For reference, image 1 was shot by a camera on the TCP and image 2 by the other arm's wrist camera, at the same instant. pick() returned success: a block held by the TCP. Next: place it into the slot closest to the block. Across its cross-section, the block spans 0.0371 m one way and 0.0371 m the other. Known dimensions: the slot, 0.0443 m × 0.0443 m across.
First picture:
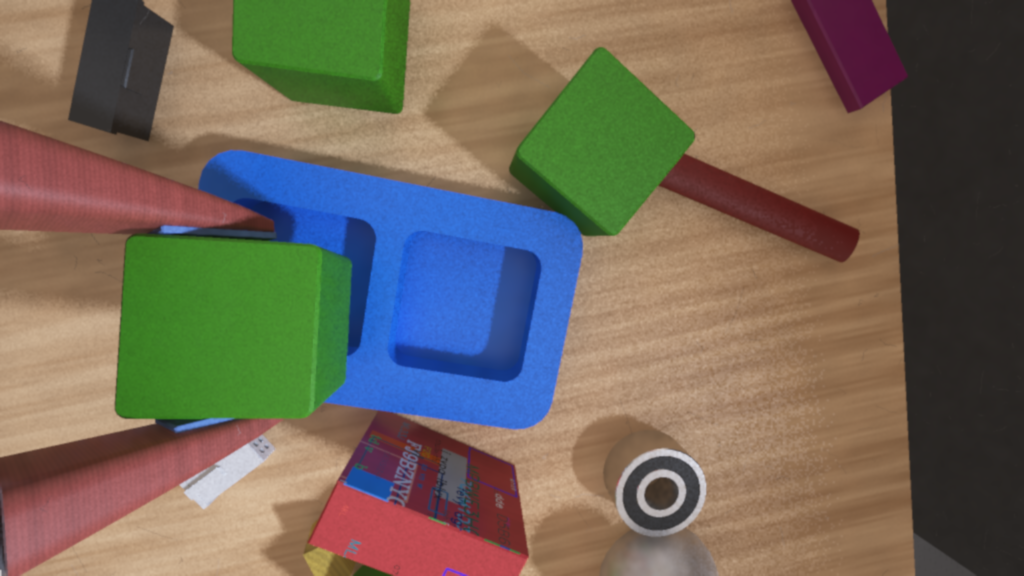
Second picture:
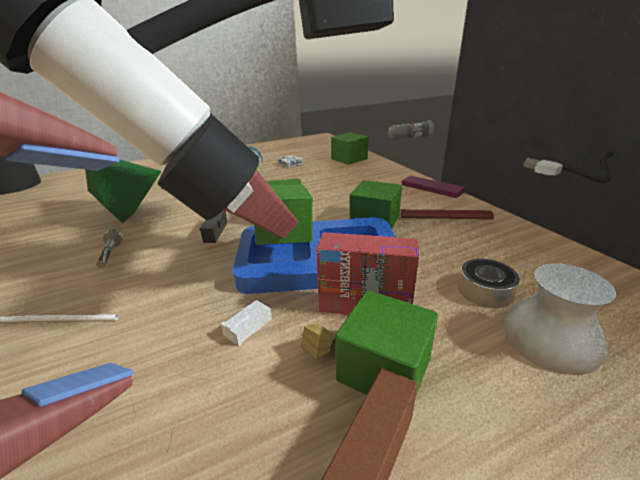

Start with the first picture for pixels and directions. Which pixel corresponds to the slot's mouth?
(295, 279)
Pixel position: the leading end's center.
(279, 319)
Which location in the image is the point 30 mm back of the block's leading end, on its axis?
(221, 328)
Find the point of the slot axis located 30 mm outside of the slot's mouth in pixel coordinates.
(239, 292)
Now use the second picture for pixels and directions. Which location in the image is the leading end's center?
(281, 234)
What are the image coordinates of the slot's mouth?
(279, 245)
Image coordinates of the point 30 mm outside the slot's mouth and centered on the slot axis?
(275, 208)
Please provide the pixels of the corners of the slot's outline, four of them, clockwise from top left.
(252, 233), (308, 229), (311, 259), (246, 264)
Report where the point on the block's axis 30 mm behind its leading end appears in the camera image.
(280, 191)
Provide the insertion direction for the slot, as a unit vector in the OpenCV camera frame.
[0.03, 0.87, 0.50]
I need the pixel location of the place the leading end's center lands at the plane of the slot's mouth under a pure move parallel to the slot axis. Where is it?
(283, 251)
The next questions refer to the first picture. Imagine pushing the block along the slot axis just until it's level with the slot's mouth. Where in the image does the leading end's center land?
(301, 310)
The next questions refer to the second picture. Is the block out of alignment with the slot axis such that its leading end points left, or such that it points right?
Left
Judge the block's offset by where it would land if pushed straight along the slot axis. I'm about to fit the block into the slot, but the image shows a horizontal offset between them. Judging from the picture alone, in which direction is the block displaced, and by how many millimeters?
Right, 2.3 mm.
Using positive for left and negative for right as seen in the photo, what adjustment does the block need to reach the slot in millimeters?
+2.3 mm
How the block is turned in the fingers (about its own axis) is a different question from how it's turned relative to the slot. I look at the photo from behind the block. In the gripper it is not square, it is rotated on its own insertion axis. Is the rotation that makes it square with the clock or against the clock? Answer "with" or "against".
against
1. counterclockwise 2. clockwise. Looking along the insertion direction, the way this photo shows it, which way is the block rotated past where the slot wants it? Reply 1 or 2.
1
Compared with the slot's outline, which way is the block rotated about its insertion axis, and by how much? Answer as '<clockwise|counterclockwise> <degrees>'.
counterclockwise 7
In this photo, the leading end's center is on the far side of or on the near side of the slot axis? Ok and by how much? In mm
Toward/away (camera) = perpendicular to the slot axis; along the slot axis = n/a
Near side, 9.4 mm
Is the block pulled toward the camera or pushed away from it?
pulled
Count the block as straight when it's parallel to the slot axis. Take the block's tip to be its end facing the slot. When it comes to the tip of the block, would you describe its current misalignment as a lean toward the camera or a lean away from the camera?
Toward
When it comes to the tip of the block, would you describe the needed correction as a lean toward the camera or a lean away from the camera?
Away
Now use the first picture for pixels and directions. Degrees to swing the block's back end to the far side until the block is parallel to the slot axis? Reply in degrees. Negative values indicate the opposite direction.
7
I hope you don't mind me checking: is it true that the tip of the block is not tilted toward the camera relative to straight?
Yes
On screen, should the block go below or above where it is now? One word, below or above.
above
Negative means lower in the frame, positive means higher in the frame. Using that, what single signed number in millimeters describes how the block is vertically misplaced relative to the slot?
-9.5 mm
